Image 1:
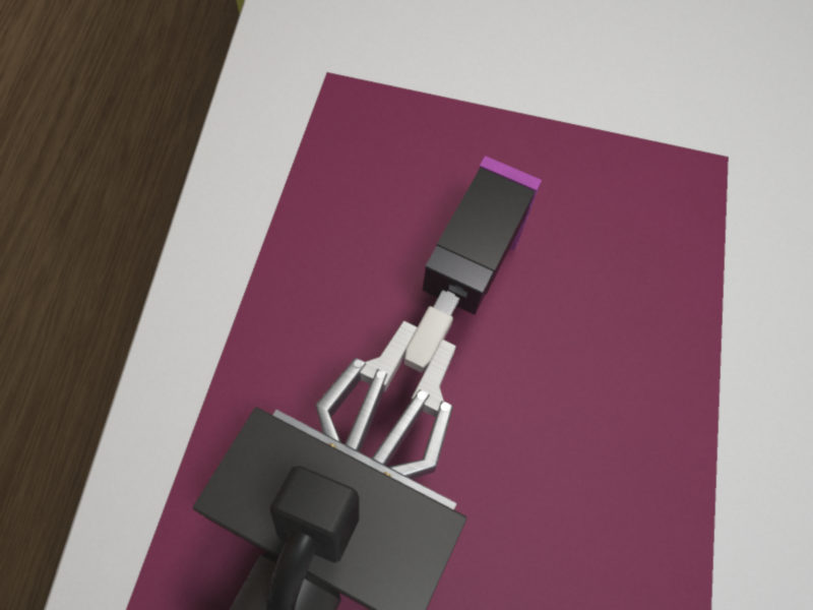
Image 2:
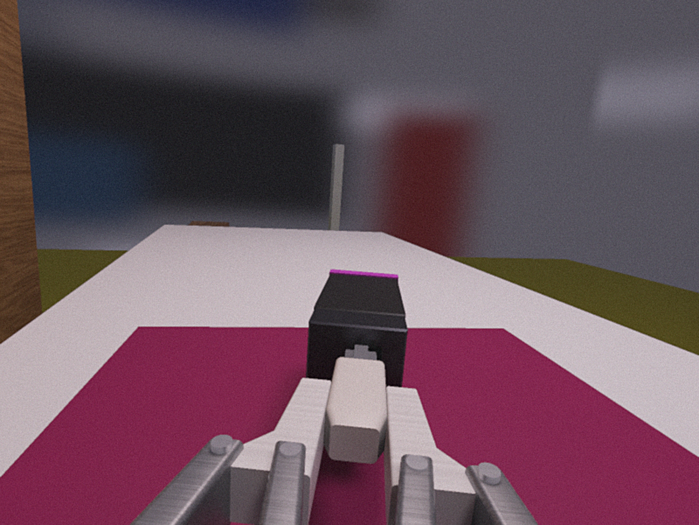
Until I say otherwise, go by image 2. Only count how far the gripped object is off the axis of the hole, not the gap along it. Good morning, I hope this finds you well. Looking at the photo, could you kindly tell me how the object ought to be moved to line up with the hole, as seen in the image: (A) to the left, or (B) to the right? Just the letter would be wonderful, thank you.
B

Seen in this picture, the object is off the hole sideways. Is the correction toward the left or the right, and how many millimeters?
Toward the right, 2.6 mm
